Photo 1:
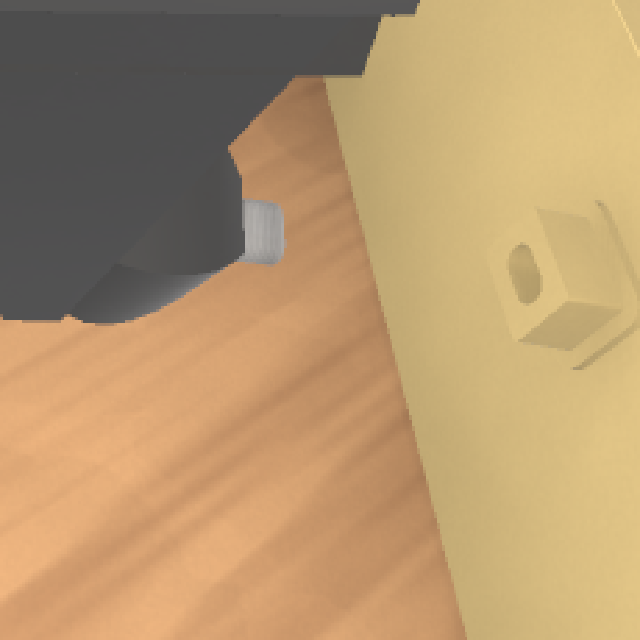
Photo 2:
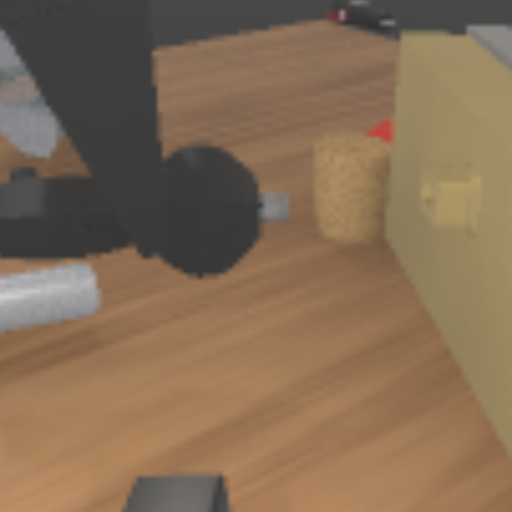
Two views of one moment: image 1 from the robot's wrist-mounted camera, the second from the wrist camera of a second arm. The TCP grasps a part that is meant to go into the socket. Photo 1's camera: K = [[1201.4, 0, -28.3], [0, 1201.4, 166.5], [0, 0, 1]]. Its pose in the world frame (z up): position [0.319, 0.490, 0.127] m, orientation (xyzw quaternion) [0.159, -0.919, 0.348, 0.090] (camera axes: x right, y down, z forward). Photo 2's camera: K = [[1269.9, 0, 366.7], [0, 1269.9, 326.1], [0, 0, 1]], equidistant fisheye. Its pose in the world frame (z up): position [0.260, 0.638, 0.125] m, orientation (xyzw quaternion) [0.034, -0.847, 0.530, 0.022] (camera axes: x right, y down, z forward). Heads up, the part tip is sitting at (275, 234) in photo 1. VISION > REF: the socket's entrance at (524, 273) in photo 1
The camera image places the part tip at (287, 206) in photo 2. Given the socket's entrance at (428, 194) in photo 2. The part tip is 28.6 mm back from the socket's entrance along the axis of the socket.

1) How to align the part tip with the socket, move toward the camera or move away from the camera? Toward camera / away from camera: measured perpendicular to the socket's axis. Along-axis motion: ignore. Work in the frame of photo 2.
Toward

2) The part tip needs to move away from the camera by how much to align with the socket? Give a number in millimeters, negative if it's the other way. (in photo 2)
-2.8

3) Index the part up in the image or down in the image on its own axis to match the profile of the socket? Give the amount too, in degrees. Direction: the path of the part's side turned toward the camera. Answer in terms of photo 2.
17° up

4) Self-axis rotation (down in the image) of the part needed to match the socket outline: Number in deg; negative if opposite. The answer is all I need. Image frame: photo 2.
-17

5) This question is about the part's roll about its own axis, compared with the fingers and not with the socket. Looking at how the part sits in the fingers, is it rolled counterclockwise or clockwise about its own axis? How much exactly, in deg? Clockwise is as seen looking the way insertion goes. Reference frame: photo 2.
18° clockwise

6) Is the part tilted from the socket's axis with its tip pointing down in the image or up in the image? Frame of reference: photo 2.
Up

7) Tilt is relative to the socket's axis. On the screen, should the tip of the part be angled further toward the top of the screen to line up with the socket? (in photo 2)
No

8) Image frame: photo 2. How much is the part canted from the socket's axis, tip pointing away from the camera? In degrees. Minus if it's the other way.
1

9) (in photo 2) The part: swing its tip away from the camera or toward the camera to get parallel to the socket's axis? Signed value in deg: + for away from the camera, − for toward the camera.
-1
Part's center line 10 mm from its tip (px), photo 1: (190, 222)
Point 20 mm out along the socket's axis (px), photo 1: (363, 244)
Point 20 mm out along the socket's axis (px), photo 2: (331, 194)
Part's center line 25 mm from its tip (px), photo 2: (163, 212)
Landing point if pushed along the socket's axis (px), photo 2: (424, 205)
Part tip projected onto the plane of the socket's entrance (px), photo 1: (503, 275)
